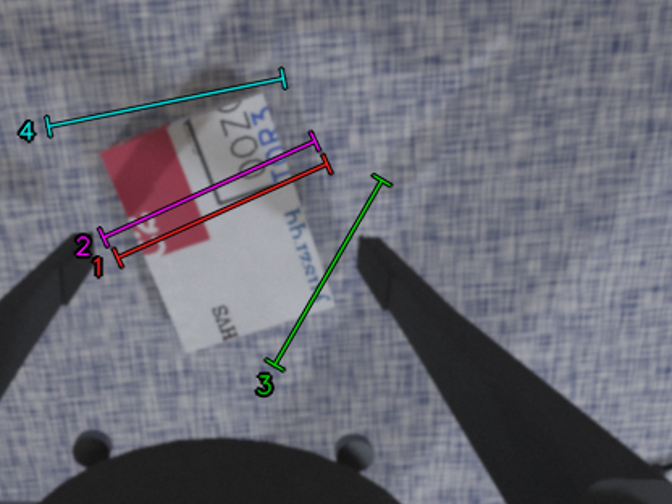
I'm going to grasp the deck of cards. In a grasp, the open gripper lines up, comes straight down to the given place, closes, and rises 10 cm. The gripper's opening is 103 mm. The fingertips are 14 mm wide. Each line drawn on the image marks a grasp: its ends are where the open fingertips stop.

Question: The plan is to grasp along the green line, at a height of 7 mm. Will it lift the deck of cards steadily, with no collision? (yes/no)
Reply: no
